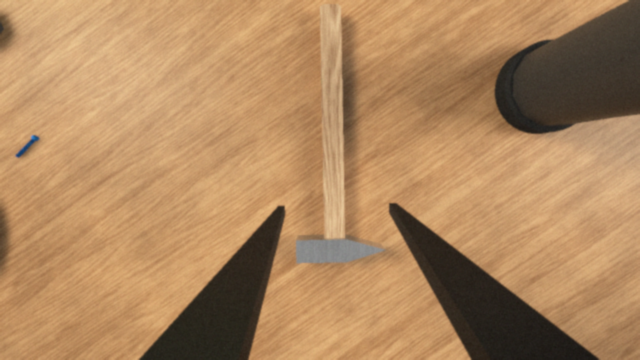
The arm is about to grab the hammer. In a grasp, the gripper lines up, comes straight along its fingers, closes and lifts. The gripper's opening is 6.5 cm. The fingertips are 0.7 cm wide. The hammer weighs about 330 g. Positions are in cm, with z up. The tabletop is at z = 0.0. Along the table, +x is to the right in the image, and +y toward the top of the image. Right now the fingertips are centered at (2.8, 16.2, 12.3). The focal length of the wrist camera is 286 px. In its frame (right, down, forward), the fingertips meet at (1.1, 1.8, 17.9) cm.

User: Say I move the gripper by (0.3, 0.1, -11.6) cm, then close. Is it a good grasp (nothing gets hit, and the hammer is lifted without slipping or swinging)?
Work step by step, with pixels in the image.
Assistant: Open fingertips: (301, 192) and (364, 190)
Their height above the table: 0.7 cm
Way in: clear.
The fingers overlap it by 1.2 cm from their tips.
Width at the pads: 2.0 cm
Once gripped, the pads press on it head-on.
Weight: about 330 g
Center of mass: (331, 230)
The pads can hold that.
Answer: Yes

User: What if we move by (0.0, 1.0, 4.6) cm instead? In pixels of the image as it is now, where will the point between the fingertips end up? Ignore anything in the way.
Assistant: (342, 202)

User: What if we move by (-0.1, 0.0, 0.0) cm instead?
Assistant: (335, 208)

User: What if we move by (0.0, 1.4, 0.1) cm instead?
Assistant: (337, 185)

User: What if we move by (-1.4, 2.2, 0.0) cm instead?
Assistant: (314, 173)
